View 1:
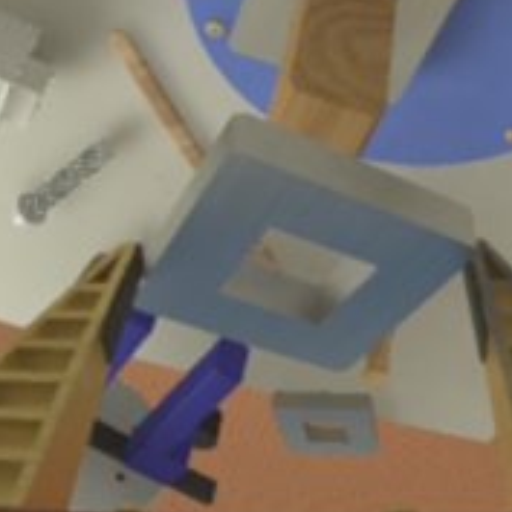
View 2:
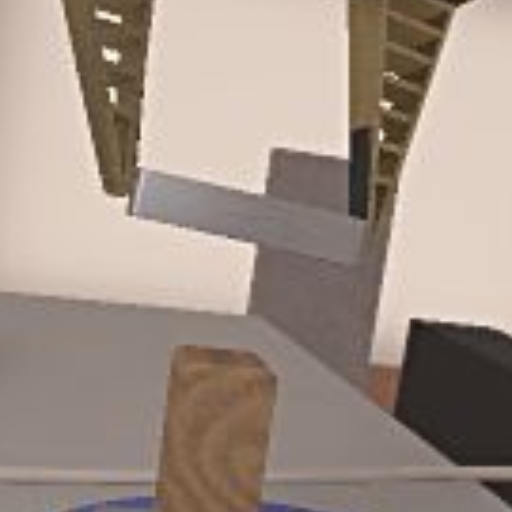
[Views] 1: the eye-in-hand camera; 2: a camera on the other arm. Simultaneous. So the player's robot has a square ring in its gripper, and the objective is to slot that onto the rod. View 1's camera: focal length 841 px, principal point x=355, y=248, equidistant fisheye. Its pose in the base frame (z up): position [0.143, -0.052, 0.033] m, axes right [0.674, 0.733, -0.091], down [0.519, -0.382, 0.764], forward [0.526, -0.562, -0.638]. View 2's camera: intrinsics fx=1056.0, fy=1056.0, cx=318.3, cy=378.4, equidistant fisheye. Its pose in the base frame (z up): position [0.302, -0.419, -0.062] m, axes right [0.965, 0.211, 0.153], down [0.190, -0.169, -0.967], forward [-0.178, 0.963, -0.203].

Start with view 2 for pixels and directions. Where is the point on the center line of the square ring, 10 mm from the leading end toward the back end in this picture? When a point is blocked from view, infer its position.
x=252, y=198
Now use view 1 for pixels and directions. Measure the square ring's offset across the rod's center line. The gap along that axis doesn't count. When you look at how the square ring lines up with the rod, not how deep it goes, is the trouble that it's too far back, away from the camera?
Yes
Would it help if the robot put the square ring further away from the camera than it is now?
No
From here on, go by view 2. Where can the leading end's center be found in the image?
x=243, y=237
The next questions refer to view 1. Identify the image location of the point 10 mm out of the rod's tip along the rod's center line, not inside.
x=315, y=161
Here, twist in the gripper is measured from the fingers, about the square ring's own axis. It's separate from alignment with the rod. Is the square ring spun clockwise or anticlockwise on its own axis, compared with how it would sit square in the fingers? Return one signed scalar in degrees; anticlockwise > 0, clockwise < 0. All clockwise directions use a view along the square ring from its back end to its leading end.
-31
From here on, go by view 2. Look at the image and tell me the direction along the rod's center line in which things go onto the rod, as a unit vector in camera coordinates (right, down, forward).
[-0.15, 0.97, 0.20]
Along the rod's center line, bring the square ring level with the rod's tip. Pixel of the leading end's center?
x=225, y=358
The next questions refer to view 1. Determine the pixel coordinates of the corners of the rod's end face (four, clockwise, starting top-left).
x=293, y=90, x=374, y=118, x=344, y=172, x=268, y=147
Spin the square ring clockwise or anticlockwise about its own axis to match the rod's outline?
Anticlockwise
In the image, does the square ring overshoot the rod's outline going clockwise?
Yes.
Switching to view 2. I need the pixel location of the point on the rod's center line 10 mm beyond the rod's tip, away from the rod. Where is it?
x=230, y=318
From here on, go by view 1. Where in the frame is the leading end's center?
x=297, y=239
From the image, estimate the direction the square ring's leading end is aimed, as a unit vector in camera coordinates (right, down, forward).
[-0.01, -0.77, 0.64]
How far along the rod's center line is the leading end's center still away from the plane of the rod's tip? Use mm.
31.6 mm
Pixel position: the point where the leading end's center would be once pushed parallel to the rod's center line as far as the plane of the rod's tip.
x=315, y=141
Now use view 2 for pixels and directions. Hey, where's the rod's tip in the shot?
x=224, y=356
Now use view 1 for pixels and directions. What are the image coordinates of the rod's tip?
x=320, y=133
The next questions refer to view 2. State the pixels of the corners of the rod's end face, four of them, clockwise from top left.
x=182, y=344, x=255, y=352, x=270, y=369, x=191, y=361
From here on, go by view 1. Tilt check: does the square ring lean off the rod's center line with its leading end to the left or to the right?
Left
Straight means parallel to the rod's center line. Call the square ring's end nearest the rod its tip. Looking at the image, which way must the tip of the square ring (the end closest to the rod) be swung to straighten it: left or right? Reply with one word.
right
